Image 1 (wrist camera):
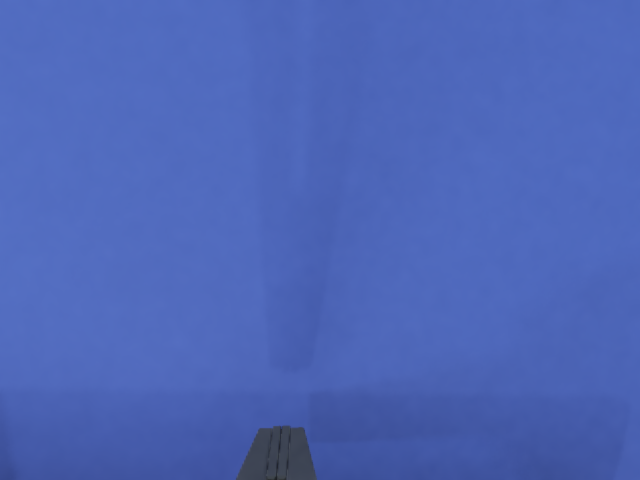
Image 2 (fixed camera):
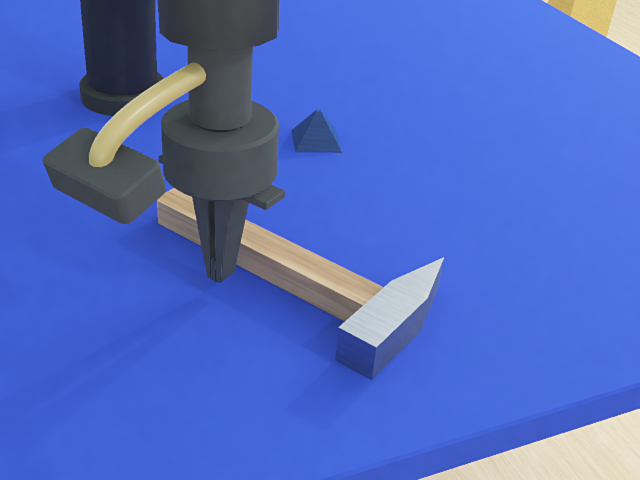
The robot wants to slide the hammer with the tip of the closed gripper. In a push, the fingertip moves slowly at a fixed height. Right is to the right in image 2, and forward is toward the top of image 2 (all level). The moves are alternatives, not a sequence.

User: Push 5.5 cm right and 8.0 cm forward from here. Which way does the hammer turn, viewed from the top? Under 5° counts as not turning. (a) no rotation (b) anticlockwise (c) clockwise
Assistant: c

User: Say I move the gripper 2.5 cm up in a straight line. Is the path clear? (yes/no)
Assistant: yes

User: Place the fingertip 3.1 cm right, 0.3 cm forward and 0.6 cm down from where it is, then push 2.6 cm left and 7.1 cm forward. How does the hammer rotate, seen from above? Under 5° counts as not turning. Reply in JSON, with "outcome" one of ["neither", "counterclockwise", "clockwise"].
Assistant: {"outcome": "clockwise"}

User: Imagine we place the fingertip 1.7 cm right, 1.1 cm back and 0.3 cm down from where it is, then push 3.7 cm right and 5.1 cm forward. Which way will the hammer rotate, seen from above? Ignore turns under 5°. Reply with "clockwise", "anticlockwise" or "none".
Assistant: clockwise

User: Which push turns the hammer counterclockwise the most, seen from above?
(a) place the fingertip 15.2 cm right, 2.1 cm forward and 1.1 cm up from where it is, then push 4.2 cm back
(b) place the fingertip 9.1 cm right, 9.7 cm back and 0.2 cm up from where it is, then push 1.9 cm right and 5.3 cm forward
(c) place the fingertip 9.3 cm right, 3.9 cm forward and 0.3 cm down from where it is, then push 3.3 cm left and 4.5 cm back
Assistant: (c)

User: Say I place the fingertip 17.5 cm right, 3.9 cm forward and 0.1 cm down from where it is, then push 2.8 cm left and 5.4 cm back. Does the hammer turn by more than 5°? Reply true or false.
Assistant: true

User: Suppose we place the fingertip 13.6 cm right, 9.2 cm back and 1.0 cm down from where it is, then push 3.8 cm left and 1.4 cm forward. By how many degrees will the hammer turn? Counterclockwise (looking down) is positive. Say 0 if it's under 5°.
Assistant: -23

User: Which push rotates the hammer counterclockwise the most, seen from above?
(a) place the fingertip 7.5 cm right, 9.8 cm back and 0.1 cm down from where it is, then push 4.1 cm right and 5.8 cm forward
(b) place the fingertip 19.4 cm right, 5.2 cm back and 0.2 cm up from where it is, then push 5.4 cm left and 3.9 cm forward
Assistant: (b)
